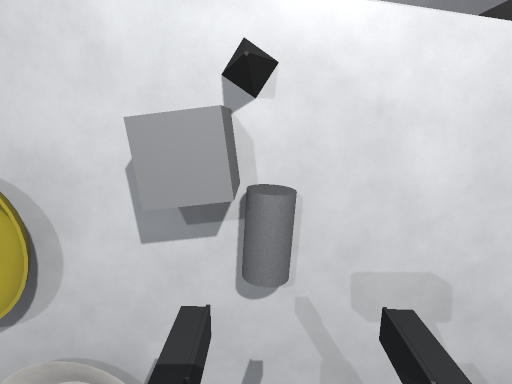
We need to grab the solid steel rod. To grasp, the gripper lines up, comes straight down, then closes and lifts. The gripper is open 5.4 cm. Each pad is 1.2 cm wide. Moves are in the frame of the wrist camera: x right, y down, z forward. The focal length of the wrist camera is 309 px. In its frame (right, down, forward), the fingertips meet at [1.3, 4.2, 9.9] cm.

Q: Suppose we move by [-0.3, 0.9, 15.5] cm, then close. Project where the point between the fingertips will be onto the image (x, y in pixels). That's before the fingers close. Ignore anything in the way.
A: [268, 253]

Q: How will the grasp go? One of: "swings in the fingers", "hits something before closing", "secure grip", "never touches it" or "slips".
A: secure grip

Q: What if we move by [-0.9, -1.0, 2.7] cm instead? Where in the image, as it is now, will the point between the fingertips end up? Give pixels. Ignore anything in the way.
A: [265, 268]

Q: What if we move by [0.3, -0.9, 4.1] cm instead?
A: [290, 264]
